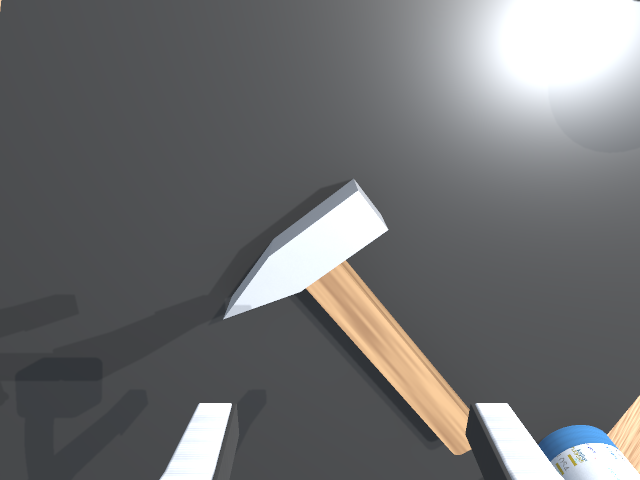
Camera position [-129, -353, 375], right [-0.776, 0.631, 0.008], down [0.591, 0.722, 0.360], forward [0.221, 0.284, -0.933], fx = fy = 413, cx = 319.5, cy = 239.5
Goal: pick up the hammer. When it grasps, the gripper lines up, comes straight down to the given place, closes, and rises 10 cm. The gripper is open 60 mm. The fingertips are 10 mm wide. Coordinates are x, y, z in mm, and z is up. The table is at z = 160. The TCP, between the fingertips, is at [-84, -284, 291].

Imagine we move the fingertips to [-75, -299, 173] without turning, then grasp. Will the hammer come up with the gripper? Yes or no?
No

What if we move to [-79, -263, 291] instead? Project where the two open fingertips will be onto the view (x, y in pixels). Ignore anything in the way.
[275, 471] and [490, 470]

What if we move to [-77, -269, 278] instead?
[261, 424] and [457, 424]

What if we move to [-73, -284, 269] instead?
[224, 379] and [413, 379]
